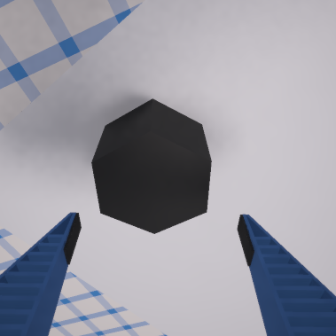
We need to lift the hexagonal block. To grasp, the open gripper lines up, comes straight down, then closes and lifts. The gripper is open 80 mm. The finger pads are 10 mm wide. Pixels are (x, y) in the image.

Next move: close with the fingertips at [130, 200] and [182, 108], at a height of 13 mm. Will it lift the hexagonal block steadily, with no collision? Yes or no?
Yes
